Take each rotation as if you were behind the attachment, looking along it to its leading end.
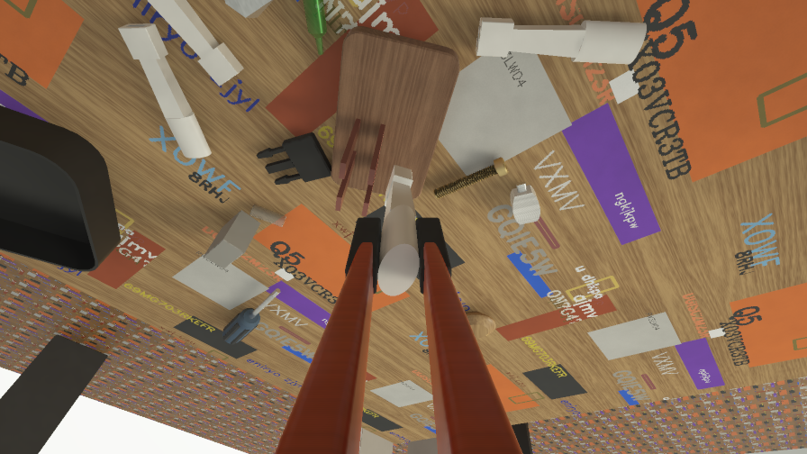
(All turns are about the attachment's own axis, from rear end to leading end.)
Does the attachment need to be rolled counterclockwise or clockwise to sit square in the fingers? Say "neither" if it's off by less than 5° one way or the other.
Counterclockwise
